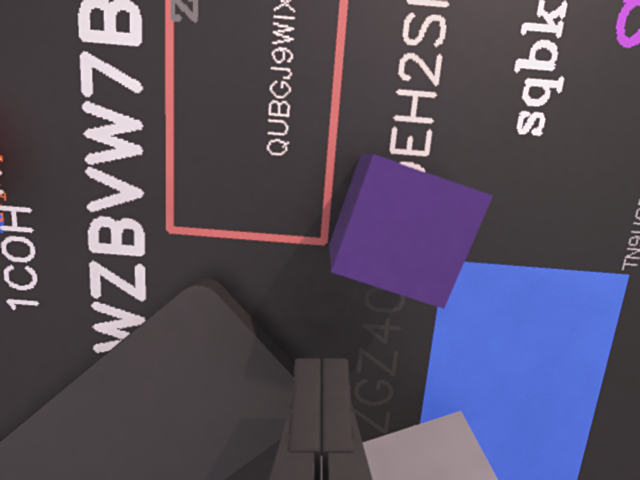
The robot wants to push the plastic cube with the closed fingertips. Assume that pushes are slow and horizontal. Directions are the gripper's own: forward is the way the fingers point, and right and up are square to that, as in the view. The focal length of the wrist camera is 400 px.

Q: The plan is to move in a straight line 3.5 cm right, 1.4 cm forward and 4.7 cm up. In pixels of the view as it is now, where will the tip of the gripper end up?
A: (433, 236)

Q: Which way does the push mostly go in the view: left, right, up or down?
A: up

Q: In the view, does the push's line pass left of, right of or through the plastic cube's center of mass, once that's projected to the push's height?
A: Right of it

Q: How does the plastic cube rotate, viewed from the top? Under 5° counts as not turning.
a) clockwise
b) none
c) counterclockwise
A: c
